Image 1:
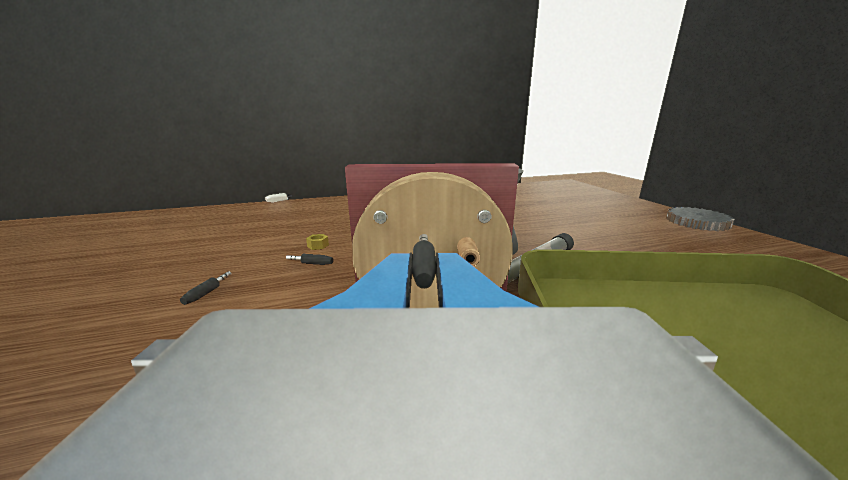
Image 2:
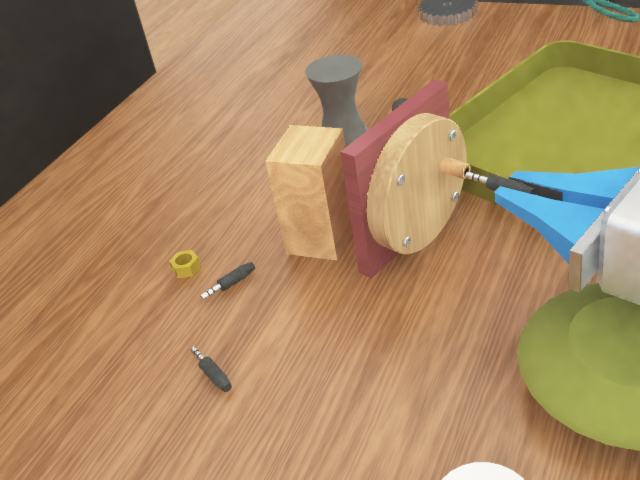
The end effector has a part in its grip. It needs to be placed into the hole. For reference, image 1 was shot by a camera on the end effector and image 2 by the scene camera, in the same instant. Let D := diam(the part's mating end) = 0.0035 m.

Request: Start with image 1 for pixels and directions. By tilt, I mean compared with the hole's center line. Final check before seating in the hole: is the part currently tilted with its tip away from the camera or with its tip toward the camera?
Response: It is tilted with its tip 2° away from the camera.
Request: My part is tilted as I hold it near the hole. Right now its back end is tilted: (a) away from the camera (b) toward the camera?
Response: b
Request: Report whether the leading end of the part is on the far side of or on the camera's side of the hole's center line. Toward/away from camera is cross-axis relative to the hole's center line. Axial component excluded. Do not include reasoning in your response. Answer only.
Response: camera's side
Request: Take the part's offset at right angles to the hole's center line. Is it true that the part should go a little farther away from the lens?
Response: Yes
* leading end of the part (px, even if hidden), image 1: (423, 237)
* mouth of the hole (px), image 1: (470, 258)
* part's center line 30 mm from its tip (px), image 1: (423, 269)
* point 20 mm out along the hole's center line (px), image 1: (476, 279)
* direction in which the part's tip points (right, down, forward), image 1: [0.00, -0.34, 0.94]
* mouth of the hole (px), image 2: (466, 171)
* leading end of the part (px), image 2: (466, 174)
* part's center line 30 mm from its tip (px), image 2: (517, 189)
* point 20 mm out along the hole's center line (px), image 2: (497, 181)
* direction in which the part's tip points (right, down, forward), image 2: [-0.74, -0.30, 0.60]
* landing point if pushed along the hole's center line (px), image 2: (444, 167)
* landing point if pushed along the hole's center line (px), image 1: (423, 225)
